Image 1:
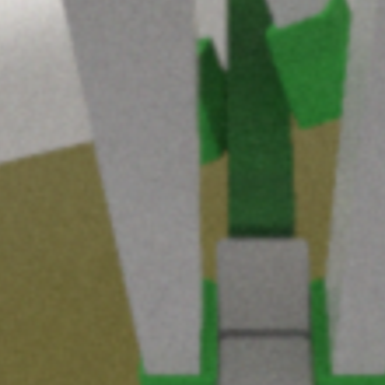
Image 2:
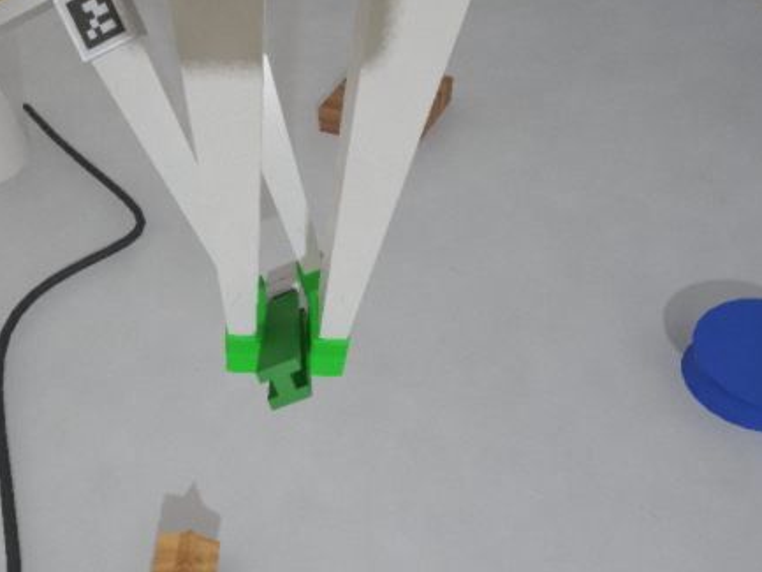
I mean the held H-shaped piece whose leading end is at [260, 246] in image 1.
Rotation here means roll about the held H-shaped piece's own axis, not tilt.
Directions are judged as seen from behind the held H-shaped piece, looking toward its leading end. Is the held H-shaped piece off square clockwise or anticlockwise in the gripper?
anticlockwise
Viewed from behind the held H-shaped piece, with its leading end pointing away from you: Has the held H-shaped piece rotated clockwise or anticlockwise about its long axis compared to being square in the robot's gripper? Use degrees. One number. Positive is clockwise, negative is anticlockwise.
-24.9
